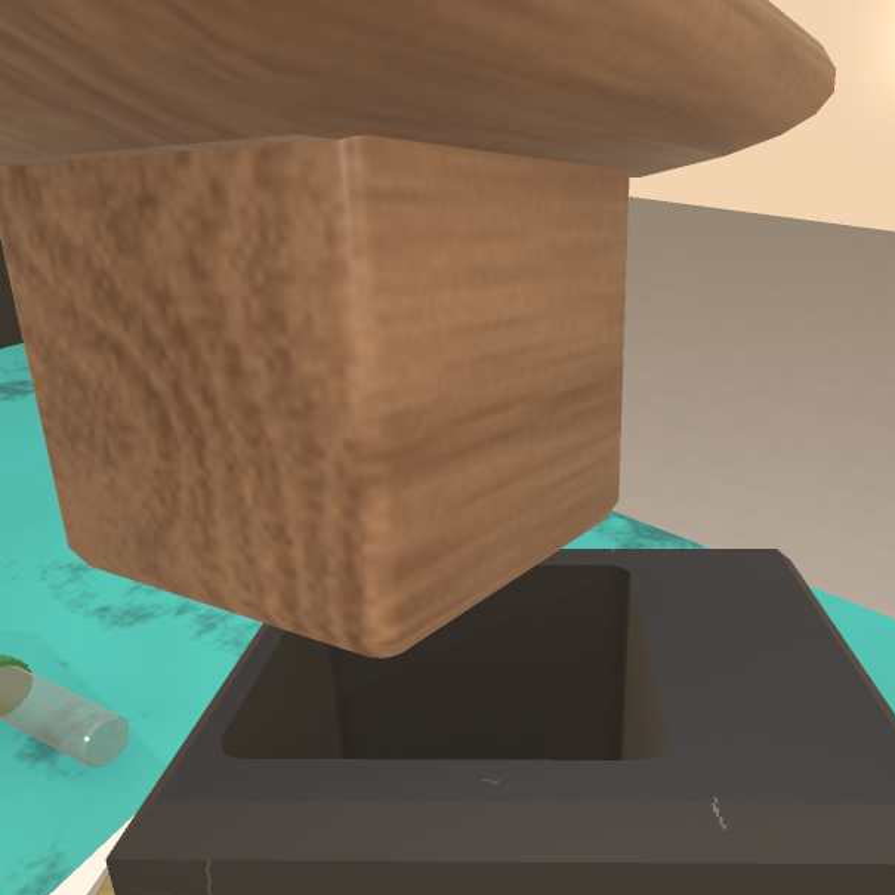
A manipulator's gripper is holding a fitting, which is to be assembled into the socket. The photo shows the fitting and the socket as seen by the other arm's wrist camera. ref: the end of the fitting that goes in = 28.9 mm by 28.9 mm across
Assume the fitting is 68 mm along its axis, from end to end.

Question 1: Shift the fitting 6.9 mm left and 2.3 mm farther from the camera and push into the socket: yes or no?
No. That move goes the wrong way. Twist the fitting 30° counterclockwise, as seen from its back end. Move the fitting 6.9 mm right and 2.3 mm farther from the camera. Then guide it straight in.
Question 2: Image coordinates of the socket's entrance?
[462, 642]
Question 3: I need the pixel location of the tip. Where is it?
[365, 537]
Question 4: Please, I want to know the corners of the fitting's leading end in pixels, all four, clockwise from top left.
[79, 563], [353, 468], [612, 515], [386, 662]
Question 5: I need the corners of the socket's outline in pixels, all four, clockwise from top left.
[325, 565], [629, 565], [673, 760], [208, 758]
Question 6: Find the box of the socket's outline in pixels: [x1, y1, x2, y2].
[208, 565, 673, 760]
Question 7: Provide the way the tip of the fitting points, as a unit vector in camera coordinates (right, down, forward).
[0.01, 0.94, 0.35]
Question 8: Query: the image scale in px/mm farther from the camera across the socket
6.0
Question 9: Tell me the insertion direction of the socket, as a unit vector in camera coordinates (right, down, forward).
[0.01, 0.93, 0.38]
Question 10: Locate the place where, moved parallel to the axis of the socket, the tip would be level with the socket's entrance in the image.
[377, 664]
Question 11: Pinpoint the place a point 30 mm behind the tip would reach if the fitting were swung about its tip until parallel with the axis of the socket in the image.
[322, 79]
